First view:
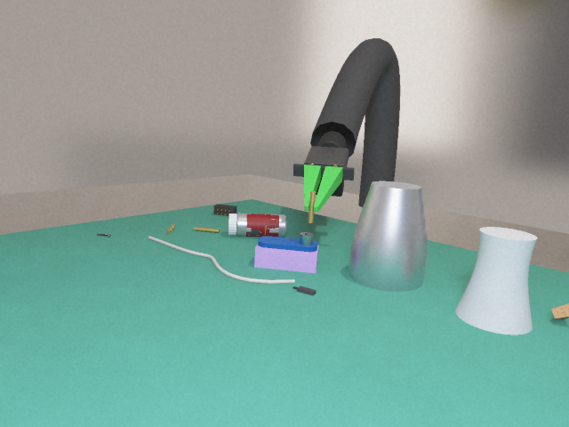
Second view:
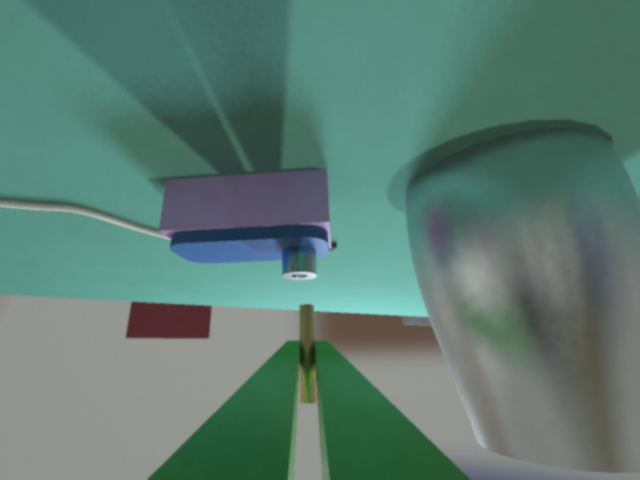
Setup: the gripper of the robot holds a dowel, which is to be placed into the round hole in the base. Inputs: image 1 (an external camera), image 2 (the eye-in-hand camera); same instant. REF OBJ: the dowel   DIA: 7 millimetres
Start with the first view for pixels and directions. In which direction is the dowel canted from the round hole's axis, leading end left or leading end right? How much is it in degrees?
Left, 1°
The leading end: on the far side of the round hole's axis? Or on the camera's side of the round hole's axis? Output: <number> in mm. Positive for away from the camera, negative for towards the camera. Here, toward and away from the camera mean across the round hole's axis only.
1.6
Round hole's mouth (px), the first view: [306, 233]
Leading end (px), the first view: [310, 222]
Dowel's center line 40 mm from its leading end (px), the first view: [313, 192]
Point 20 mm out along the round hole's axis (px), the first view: [307, 219]
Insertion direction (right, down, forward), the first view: [-0.06, 0.97, 0.22]
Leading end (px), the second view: [306, 305]
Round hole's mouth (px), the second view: [299, 276]
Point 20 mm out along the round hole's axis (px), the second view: [299, 317]
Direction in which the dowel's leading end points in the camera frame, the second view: [-0.02, -0.91, 0.41]
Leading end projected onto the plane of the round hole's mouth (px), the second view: [306, 275]
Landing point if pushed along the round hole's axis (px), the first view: [309, 233]
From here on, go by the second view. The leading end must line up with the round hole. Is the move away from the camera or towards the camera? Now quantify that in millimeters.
Away, 2.2 mm
